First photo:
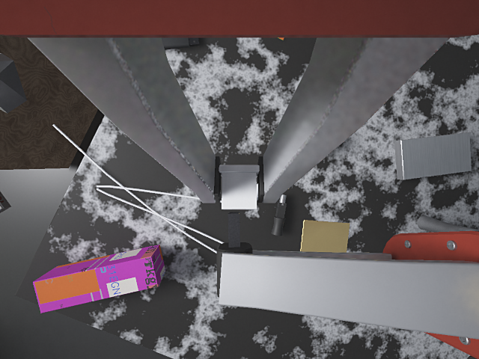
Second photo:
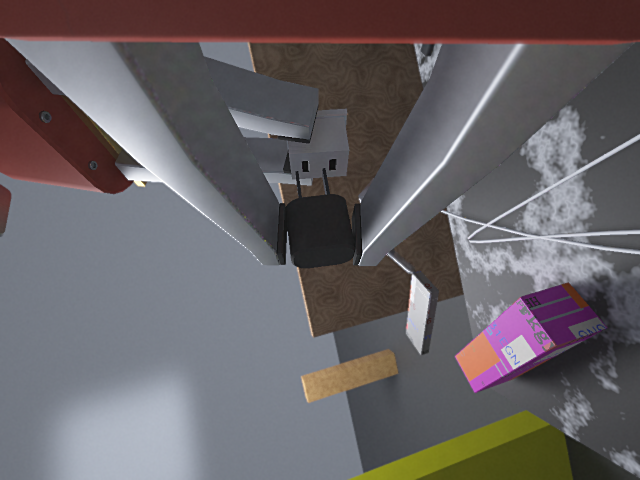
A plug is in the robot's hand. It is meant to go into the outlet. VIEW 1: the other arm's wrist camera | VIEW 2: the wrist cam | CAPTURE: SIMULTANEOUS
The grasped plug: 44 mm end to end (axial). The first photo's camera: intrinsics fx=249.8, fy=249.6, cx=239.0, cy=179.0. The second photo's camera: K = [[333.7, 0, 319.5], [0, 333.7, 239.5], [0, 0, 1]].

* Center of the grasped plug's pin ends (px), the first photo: [233, 212]
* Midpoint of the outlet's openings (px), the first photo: [239, 209]
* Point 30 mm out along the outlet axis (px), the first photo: [239, 261]
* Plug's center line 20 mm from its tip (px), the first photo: [234, 247]
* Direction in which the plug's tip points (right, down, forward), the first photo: [-0.02, -1.00, 0.09]
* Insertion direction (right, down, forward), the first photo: [0.00, -0.99, 0.14]
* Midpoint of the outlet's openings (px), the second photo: [319, 165]
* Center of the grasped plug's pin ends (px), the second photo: [310, 173]
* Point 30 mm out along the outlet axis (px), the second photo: [325, 221]
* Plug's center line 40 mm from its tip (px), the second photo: [322, 249]
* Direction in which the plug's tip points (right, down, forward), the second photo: [-0.14, -0.89, 0.44]
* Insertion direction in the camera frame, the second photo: [-0.09, -0.90, 0.42]
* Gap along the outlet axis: 1.8 mm
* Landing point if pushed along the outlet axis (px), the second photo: [310, 170]
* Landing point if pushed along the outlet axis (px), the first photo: [233, 209]
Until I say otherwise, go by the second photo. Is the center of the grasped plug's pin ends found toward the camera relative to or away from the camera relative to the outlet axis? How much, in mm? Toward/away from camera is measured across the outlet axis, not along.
Away, 2.8 mm
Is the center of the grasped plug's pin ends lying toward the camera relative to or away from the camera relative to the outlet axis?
Away
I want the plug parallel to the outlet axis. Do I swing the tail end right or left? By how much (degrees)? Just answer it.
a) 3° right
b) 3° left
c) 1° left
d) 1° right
b
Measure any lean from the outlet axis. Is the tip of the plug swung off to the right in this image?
No.
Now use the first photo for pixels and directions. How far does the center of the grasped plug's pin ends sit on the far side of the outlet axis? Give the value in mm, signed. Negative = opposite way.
-4.3
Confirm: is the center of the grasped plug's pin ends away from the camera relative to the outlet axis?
No
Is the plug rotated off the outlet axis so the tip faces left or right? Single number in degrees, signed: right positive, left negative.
-1
